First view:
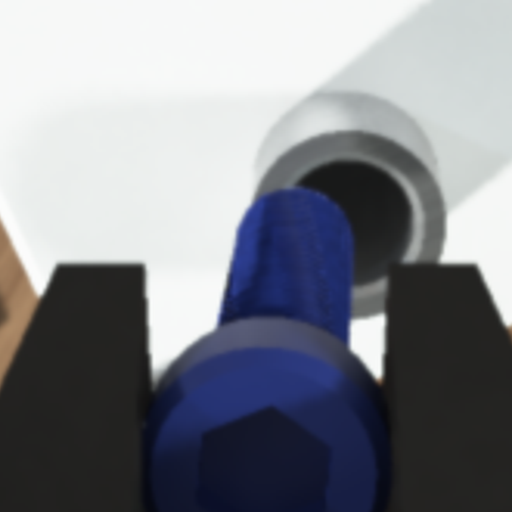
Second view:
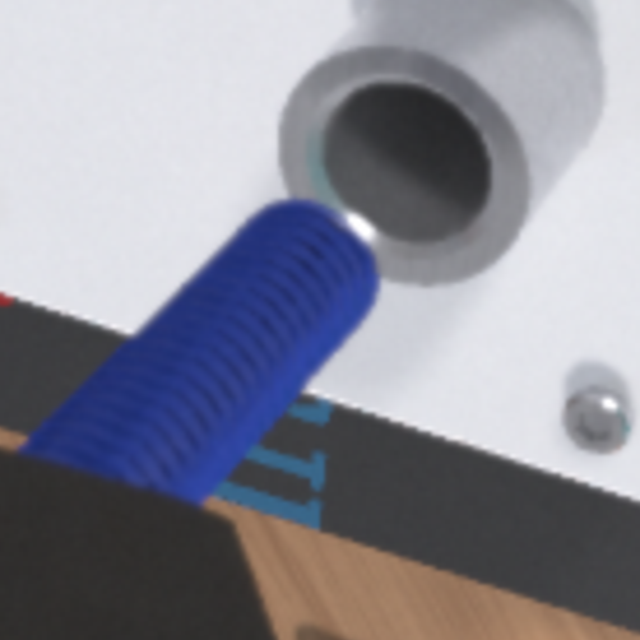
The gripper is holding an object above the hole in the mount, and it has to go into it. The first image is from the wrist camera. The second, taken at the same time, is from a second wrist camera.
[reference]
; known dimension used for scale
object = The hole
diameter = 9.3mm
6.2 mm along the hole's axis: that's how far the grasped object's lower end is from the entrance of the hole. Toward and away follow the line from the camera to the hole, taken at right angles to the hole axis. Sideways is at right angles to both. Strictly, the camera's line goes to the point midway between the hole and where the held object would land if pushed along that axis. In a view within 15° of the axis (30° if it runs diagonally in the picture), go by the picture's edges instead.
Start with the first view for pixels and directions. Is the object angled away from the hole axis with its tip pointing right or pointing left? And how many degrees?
Right, 1 deg
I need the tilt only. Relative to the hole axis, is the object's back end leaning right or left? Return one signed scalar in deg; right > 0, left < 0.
-1
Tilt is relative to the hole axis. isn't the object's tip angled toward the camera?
no
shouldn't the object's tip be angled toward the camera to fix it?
yes
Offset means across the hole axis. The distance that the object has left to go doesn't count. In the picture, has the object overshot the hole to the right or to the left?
It has overshot to the left.
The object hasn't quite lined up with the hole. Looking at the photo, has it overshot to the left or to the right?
It has overshot to the left.
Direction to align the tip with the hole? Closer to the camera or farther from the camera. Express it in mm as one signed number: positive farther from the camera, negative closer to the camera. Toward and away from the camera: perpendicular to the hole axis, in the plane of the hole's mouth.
0.7
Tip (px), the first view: (294, 243)
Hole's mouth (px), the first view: (347, 226)
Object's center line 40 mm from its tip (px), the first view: (267, 444)
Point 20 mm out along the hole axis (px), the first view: (352, 318)
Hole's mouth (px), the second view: (401, 168)
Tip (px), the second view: (311, 264)
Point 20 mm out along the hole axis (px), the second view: (241, 361)
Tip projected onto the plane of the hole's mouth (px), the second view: (357, 208)
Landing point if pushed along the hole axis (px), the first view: (295, 217)
